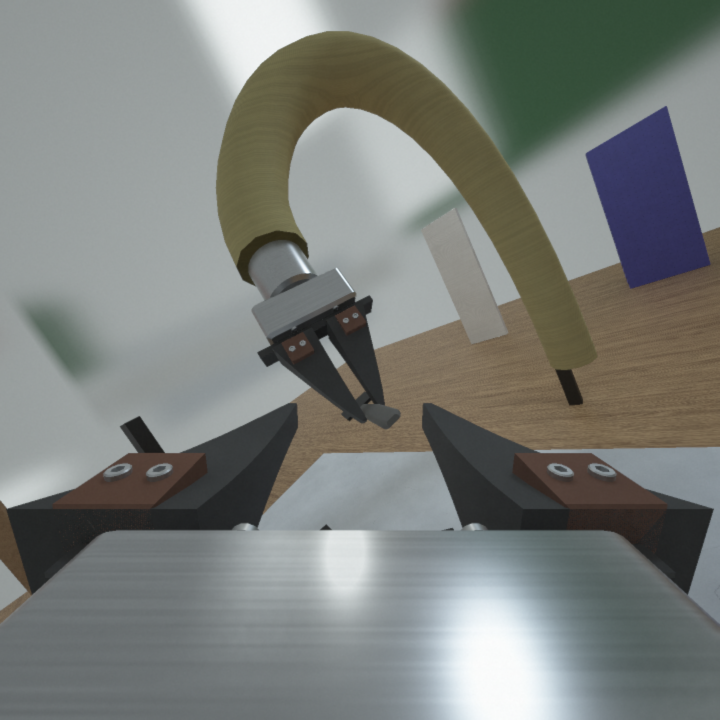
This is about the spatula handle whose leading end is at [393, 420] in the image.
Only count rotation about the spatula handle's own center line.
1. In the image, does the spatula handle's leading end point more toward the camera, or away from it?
Toward

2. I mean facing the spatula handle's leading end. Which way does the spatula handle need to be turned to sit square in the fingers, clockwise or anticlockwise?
Clockwise
